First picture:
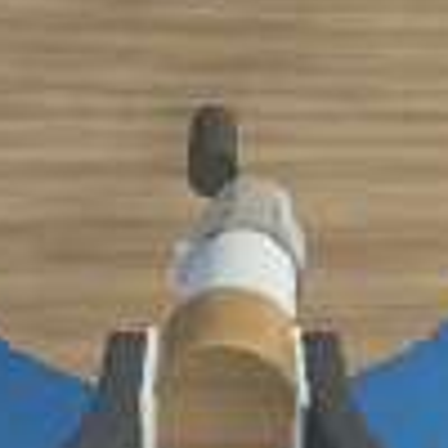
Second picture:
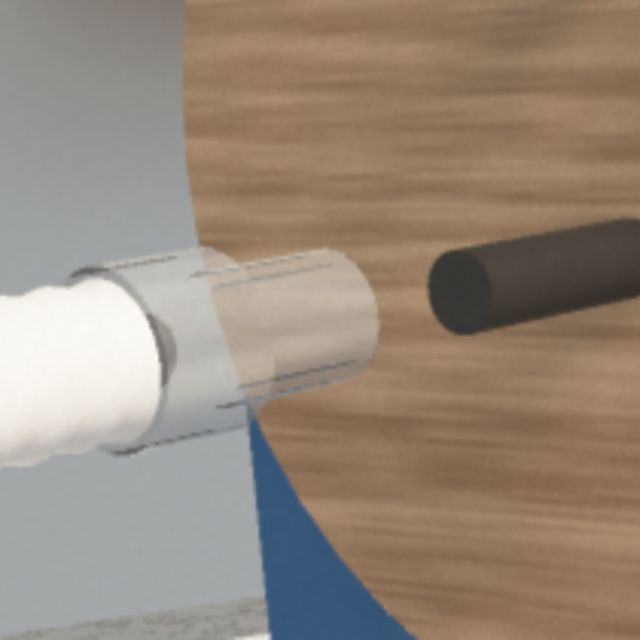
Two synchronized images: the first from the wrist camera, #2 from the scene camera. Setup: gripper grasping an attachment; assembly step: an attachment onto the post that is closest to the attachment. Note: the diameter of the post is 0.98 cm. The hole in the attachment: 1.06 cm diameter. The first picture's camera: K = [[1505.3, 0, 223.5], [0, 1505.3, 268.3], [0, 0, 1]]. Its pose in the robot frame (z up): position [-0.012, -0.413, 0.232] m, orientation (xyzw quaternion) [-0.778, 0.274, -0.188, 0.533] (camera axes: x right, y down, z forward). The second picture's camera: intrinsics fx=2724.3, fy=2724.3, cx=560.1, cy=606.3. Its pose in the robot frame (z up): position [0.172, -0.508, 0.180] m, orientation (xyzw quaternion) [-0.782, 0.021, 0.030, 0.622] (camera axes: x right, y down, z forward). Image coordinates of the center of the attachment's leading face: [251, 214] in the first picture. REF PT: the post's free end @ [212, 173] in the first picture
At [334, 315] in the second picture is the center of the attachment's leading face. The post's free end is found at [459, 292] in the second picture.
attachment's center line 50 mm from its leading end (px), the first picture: [234, 334]
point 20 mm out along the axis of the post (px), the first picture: [211, 208]
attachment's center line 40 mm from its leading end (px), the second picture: [19, 379]
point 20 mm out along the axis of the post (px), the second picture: [337, 317]
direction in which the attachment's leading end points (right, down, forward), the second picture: [0.68, -0.23, 0.70]
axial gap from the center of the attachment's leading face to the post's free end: 27.4 mm
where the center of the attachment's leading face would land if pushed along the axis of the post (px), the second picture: [505, 280]
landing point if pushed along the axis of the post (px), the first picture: [249, 166]

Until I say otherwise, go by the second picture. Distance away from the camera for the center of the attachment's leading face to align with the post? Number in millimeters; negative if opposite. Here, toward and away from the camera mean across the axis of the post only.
7.0

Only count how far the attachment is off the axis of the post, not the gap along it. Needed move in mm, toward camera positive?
-7.0 mm

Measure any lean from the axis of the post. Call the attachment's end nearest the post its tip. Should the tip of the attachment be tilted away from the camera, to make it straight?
Yes

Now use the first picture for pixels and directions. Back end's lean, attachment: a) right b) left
b
